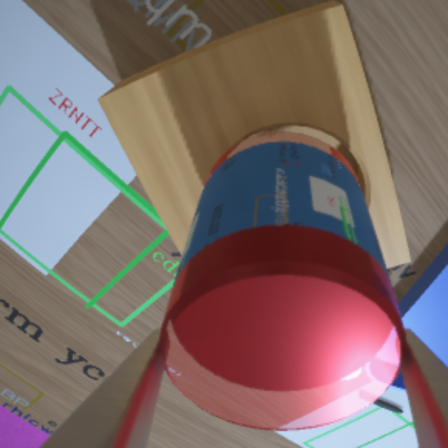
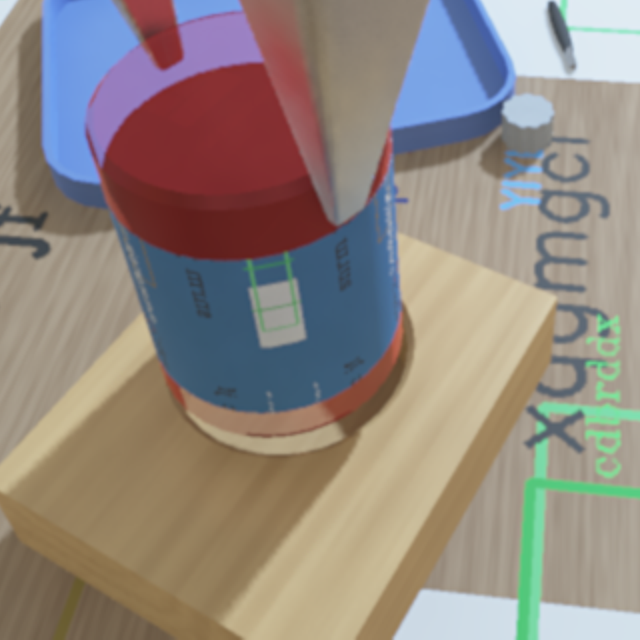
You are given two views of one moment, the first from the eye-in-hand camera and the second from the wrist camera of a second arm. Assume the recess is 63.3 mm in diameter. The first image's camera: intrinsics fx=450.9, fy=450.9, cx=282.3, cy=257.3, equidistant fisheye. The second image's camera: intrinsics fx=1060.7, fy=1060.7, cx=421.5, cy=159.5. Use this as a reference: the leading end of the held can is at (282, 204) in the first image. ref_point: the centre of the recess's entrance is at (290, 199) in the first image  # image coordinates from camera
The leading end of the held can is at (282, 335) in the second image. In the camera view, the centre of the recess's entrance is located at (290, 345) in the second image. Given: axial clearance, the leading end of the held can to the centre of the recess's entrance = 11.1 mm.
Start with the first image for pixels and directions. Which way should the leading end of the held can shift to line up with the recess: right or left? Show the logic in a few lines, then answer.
Leading end at (282, 204), recess at (290, 199)
Gap along the axis ≈ 11.1 mm
Pushed straight in, it lands at (282, 191)
Its miss has a component of 8.5 px left
Scale that way ≈ 2.42 px/mm
Offset = 8.5 / 2.42 = 3.5 mm
Answer: right
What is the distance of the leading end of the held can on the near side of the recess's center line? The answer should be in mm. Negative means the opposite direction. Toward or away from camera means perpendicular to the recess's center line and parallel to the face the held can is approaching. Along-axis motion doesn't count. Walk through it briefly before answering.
The first image: leading end at (282, 204), recess at (290, 199)
The second image: leading end at (282, 335), recess at (290, 345)
Let g be the gap along the axis, d the offset away from the first image's camera, and s the offset to the right in the first image
s ≈ -3.5 mm
In the first image it looks 2.0 mm out along the axis: 0.47 g + 0.88 d + 0.02 s = 2.0
In the second image it looks -1.5 mm across the axis (right is positive): 0.87 d - 0.49 s = -1.5
Solving: g = 11.3 mm, d = -3.7 mm
Answer: 3.7
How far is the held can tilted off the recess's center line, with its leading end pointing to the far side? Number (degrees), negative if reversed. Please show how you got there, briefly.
Leading end at (282, 204)
50 mm back along its center line: (282, 286)
If it were straight, that would be at (282, 286)
The difference has a component of 0.0 px to the near side
At about 2.58 px/mm, that's 0.0 / 2.58 = 0.0 mm
Its back end leans asin(0.0 / 50) = 0° that way
Answer: 0
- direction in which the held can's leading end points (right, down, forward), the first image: [0.00, -0.58, 0.81]
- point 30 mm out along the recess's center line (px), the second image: (277, 273)
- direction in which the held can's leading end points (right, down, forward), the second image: [0.02, 0.72, 0.69]
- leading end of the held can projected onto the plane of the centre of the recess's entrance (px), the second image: (287, 361)
